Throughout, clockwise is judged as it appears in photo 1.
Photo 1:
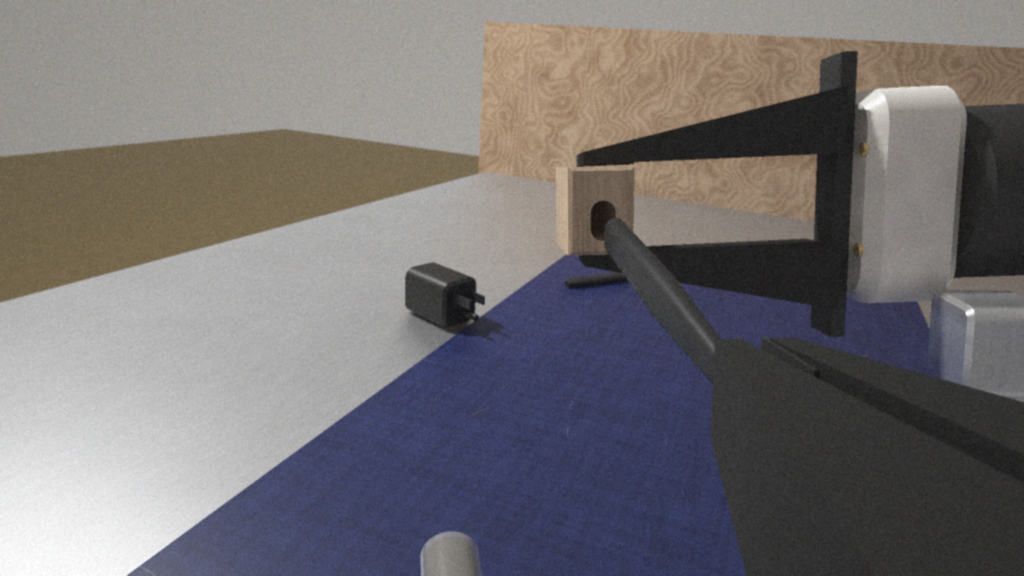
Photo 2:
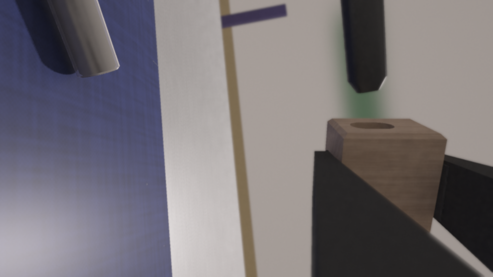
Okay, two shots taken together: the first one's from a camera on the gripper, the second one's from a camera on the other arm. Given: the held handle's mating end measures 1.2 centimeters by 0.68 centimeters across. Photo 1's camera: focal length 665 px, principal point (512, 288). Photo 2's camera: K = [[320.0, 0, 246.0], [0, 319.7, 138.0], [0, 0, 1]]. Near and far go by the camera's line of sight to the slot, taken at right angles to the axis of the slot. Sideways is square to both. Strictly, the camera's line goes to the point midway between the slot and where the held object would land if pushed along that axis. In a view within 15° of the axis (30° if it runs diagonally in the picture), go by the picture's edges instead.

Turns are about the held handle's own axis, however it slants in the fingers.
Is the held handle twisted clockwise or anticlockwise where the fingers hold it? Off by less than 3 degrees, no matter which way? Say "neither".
neither
